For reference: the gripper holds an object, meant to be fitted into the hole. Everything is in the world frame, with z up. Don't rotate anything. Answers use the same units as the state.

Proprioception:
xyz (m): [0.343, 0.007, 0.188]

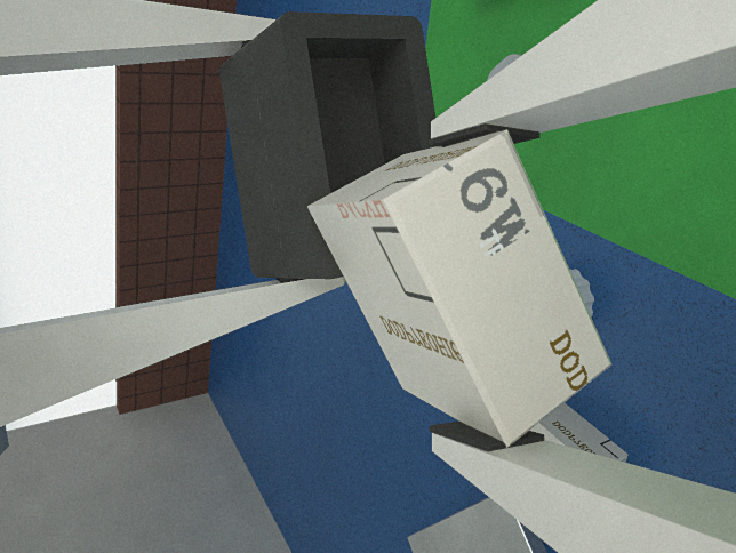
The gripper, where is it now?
[0.343, 0.007, 0.188]
